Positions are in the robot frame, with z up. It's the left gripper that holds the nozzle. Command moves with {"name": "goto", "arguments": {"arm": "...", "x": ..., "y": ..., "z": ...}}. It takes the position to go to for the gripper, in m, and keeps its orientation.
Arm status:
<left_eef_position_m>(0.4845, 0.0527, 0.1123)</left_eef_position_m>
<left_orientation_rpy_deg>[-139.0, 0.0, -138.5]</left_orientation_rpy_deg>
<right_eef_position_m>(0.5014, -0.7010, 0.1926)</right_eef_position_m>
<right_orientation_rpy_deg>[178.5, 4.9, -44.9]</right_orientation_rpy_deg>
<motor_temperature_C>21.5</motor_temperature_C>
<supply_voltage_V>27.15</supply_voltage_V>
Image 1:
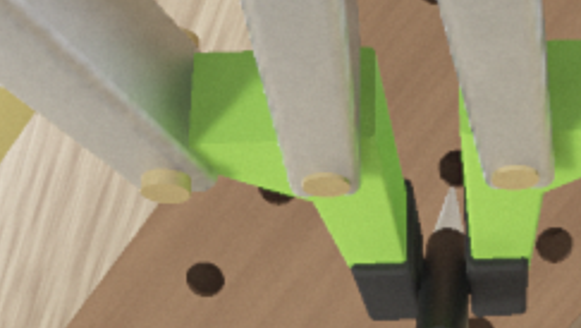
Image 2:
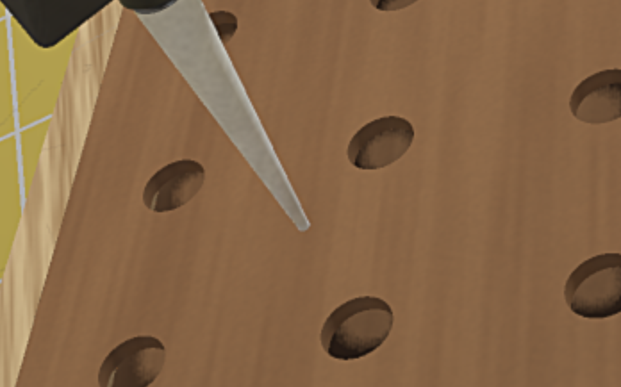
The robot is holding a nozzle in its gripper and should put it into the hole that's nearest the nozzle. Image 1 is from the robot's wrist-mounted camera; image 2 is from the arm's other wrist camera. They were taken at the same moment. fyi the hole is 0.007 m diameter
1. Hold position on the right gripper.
{"name": "goto", "arguments": {"arm": "right", "x": 0.5014, "y": -0.7010, "z": 0.1926}}
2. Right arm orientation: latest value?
[178.5, 4.9, -44.9]
